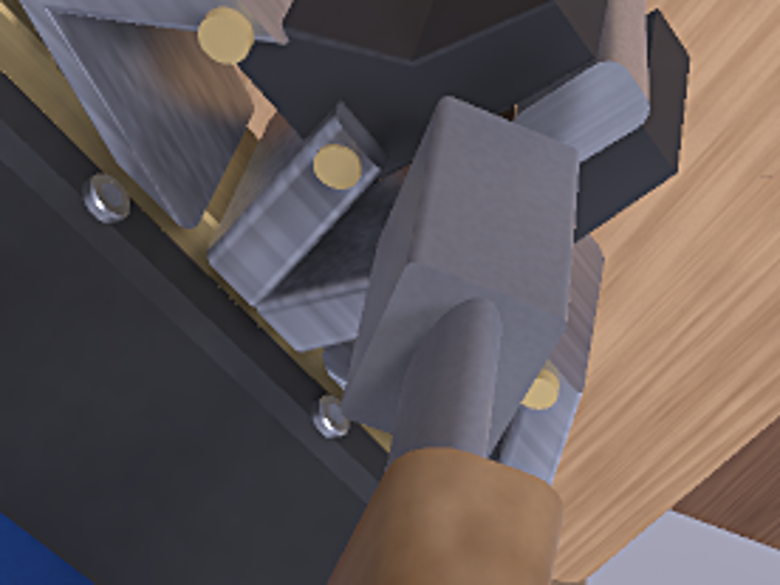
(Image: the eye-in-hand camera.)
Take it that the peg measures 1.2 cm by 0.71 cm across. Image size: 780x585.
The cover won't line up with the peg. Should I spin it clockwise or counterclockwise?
Spin it 31° clockwise.
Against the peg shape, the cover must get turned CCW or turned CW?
CW
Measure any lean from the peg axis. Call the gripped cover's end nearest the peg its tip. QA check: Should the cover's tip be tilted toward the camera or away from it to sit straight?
The tip should be tilted 5° away from the camera.
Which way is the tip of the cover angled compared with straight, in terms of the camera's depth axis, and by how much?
Toward the camera, 5°
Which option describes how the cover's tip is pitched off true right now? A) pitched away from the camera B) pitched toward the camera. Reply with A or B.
B
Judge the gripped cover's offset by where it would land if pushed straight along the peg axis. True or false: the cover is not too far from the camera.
False
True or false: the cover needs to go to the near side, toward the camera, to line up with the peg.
True
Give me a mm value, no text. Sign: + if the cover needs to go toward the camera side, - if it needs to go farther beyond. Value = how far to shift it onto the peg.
6.6
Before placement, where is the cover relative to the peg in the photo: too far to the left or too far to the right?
It's too far to the left.
